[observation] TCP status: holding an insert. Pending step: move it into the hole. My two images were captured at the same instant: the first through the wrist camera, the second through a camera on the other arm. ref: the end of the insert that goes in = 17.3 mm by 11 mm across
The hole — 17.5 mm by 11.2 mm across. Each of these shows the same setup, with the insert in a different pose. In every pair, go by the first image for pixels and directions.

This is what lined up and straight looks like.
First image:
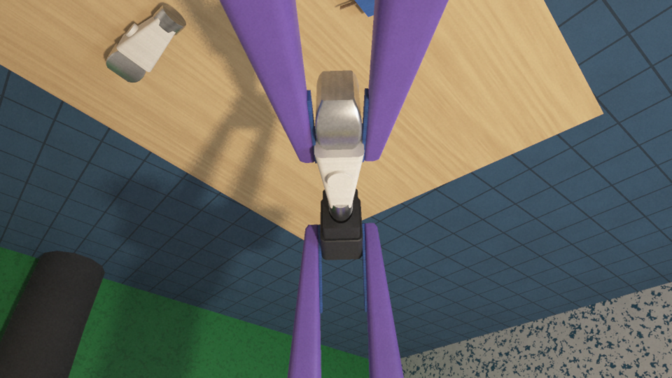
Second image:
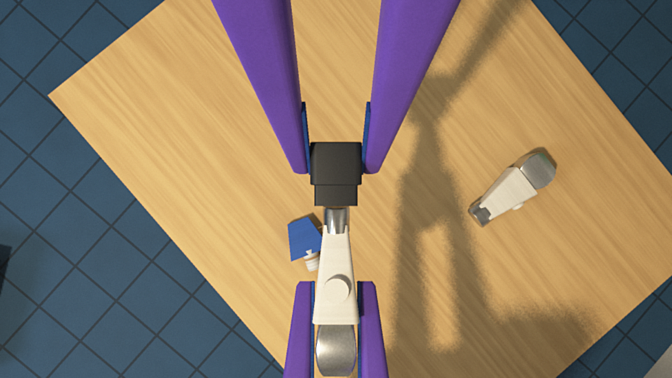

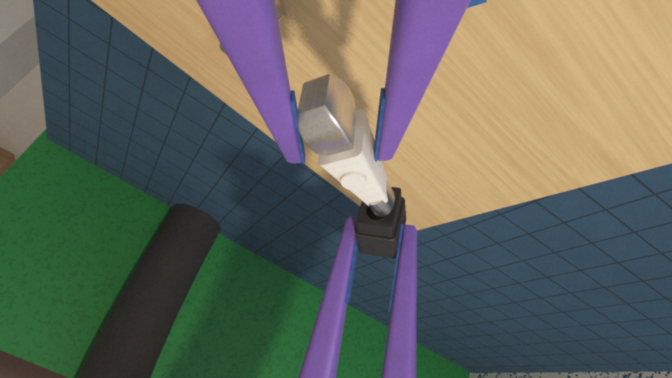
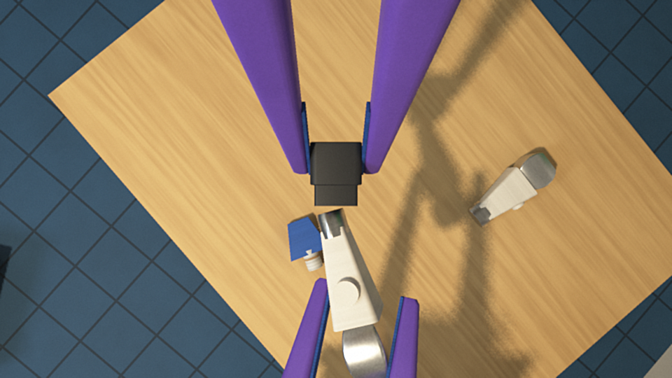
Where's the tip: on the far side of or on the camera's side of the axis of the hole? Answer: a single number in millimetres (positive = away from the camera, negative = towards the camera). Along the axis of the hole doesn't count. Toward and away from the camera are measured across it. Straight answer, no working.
-0.9
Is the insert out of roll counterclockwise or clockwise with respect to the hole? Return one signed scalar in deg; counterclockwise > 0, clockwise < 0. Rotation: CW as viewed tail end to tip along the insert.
11

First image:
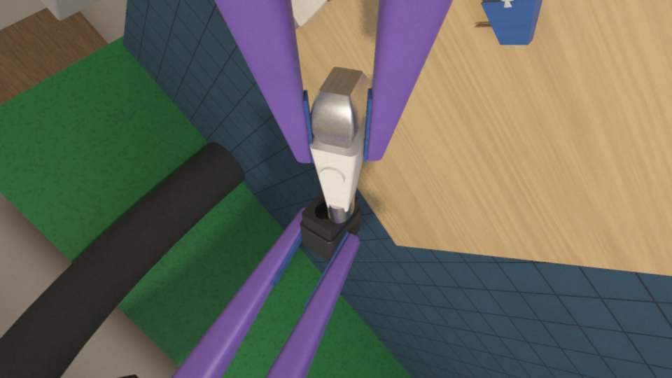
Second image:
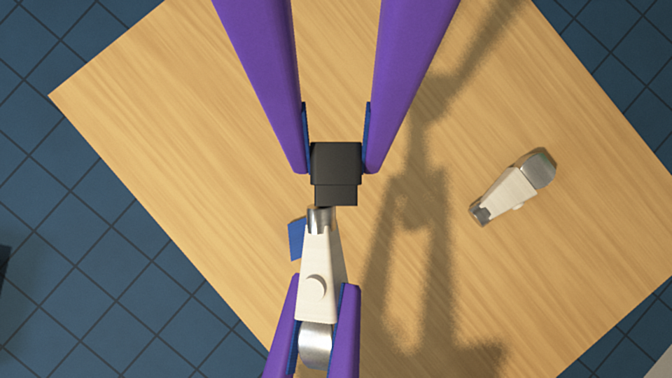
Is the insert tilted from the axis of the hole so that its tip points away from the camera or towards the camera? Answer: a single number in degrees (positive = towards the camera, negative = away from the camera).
4
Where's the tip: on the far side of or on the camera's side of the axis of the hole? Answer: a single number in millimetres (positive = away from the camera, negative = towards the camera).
-3.3
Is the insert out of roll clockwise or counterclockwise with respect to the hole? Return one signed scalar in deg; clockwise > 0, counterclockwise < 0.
-18
